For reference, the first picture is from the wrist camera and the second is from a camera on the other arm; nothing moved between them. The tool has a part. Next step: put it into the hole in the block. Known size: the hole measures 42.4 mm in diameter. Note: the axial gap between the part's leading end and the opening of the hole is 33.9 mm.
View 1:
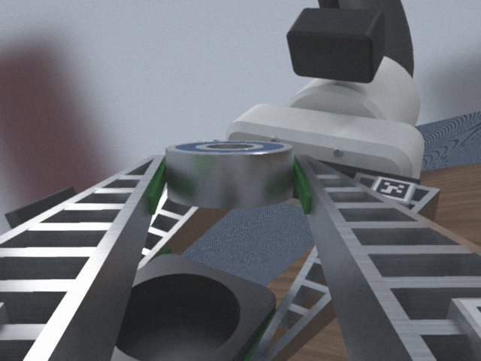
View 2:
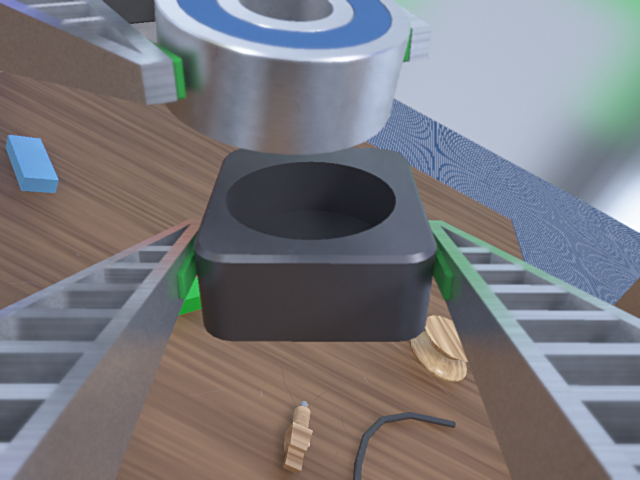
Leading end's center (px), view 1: [230, 193]
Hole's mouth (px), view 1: [175, 312]
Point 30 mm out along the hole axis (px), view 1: [169, 230]
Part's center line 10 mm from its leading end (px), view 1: [229, 163]
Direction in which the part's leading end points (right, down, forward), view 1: [0.01, 0.98, 0.18]
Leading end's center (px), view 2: [278, 89]
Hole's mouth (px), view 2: [310, 195]
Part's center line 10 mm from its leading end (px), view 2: [283, 36]
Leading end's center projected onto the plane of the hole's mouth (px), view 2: [282, 248]
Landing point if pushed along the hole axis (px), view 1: [230, 278]
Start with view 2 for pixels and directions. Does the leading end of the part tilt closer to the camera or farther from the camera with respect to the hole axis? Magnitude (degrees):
11 degrees farther
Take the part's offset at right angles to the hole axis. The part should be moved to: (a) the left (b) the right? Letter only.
b
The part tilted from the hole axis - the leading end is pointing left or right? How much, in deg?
7 degrees left
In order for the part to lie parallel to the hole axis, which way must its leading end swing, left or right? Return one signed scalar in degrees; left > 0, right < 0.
-7
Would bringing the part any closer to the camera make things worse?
Yes
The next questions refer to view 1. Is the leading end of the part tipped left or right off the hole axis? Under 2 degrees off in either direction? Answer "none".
none
